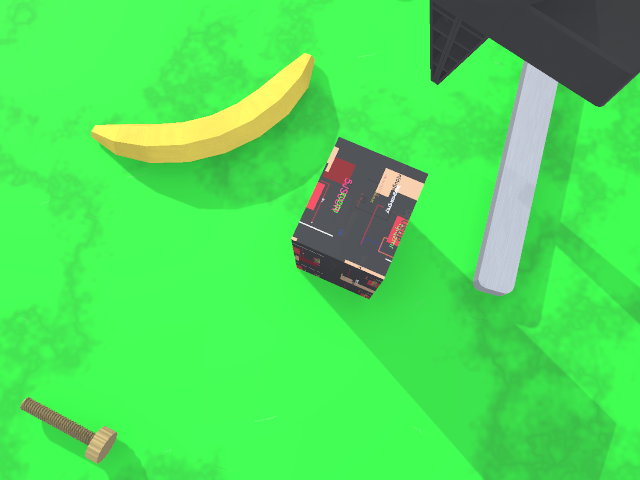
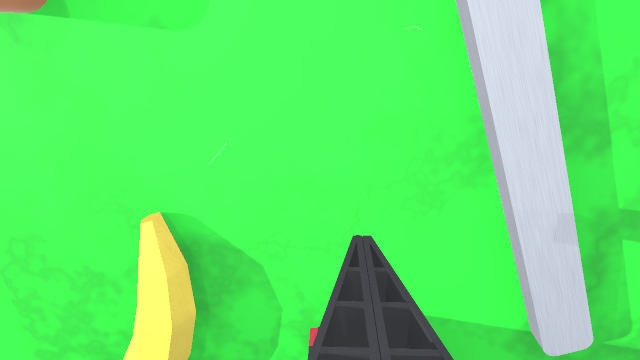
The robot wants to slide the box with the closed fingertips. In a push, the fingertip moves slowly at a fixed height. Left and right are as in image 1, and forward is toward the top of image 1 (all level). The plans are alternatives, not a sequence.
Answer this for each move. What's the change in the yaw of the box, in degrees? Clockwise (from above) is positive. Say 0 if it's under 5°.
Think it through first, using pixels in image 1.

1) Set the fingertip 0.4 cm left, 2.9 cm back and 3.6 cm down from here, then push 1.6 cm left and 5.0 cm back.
Center of mass: (355, 225)
Path: (424, 145) to (401, 220)
Looking along the push, its line passes 2.6 cm left of the center of mass.
Pushing on the left turns it clockwise.
Answer: 16

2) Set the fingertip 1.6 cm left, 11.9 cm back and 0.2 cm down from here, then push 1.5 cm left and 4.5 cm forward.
Center of mass: (355, 225)
Path: (419, 275) to (389, 196)
Looking along the push, its line passes 2.2 cm right of the center of mass.
Pushing on the right turns it counterclockwise.
Answer: -25
